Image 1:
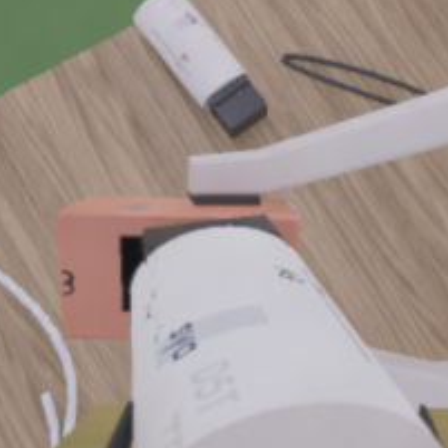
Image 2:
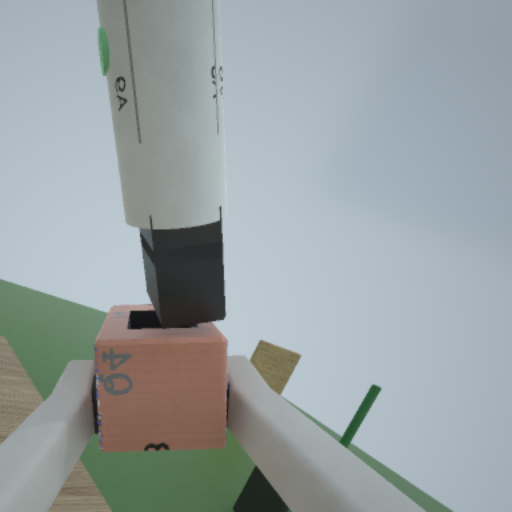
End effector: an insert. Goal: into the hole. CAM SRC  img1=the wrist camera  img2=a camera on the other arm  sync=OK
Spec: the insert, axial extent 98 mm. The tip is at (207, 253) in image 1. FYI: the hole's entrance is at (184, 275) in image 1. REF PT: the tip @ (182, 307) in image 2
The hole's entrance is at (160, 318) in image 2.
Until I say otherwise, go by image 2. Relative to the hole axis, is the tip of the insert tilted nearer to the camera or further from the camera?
further
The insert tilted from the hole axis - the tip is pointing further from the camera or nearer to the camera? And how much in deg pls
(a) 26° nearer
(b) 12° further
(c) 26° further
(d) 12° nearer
b
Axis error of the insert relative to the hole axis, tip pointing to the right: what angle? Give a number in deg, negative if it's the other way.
+4
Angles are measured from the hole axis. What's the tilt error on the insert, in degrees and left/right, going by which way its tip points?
4° right
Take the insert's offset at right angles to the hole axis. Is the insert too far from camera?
No
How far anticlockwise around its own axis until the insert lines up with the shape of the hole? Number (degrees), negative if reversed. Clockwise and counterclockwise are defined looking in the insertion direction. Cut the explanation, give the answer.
-6
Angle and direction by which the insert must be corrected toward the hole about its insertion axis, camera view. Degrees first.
6° clockwise
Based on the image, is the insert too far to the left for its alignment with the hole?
No
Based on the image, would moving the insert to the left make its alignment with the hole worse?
No
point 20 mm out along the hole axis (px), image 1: (172, 295)
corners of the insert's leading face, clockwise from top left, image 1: (145, 228), (261, 214), (266, 278), (154, 293)
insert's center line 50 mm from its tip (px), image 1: (237, 337)
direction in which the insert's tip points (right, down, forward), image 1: [-0.20, -0.36, 0.91]
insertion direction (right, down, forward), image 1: [-0.01, -0.27, 0.96]
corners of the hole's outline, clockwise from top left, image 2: (130, 310), (187, 309), (198, 327), (126, 329)
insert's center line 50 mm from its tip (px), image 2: (165, 106)
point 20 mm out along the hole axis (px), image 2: (159, 249)
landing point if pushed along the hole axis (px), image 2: (182, 321)
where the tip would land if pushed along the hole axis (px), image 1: (209, 250)
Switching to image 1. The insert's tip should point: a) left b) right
b
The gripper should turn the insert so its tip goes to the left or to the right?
So the tip goes to the right.
